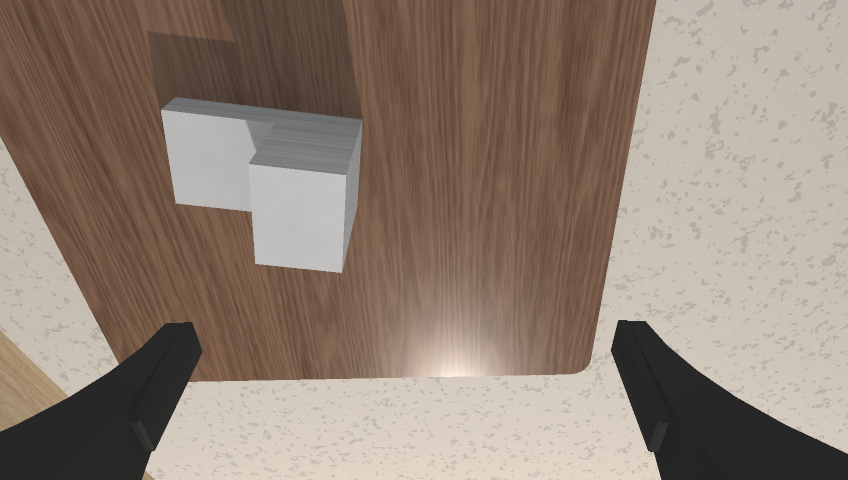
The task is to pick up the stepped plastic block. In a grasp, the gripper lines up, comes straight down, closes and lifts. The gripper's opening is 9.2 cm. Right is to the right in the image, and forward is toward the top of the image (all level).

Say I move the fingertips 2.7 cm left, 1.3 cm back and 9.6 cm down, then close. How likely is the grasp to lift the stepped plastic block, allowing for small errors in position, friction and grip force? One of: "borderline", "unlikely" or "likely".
likely

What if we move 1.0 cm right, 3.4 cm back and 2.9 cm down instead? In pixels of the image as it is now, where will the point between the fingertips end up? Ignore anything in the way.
[445, 348]

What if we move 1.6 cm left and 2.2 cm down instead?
[343, 273]

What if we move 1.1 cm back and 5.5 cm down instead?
[412, 238]

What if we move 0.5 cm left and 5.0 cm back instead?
[390, 467]

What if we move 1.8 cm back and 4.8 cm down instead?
[412, 267]

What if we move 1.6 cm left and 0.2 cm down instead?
[332, 329]
